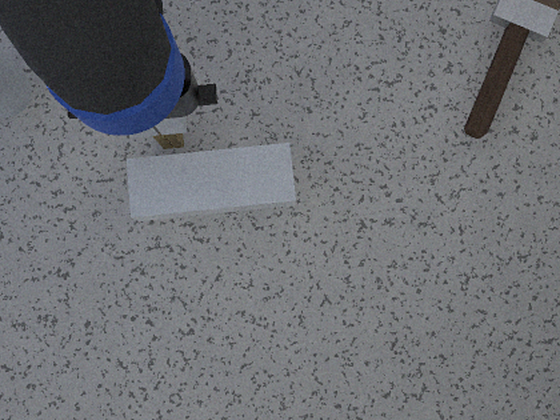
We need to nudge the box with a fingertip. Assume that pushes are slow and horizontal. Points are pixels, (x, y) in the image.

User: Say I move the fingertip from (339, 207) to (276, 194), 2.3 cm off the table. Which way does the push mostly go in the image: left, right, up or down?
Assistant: left

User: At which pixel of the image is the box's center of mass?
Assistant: (212, 182)

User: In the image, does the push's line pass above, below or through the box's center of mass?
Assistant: Through it

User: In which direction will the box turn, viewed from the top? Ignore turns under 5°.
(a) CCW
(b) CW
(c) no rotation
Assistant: c
